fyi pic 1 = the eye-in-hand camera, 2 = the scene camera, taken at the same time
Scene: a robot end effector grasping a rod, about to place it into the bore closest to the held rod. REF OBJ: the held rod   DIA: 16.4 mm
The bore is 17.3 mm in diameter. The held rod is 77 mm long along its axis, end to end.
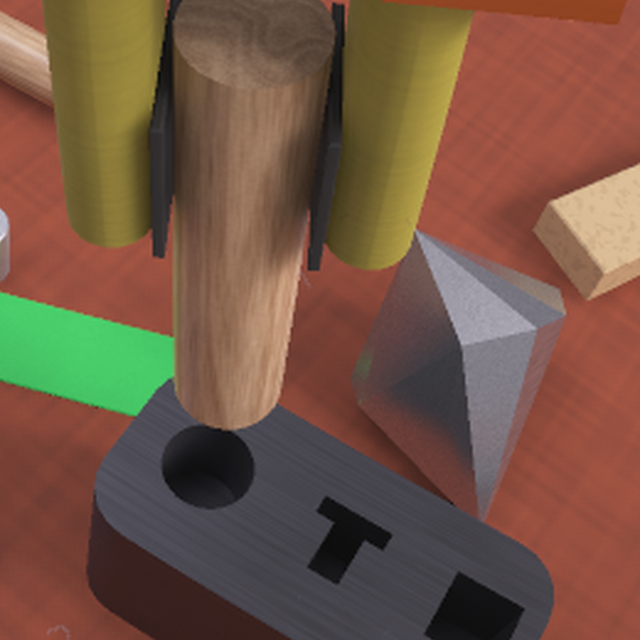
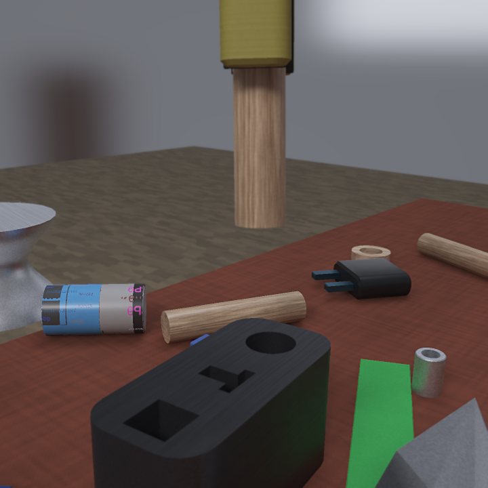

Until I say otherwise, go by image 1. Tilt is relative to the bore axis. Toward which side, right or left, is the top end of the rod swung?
left

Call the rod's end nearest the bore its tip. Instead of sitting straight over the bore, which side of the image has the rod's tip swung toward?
Right

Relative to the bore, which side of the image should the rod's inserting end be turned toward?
Left

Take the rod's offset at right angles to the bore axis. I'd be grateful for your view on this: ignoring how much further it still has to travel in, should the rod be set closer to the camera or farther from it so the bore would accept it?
farther

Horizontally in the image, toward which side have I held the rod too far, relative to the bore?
The left.

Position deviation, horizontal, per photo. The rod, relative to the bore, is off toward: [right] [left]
Left

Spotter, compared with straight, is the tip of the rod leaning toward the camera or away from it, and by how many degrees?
Away from the camera, 3°

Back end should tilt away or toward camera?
away

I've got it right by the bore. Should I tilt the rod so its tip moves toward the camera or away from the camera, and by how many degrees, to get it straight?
Tip toward the camera, 3°
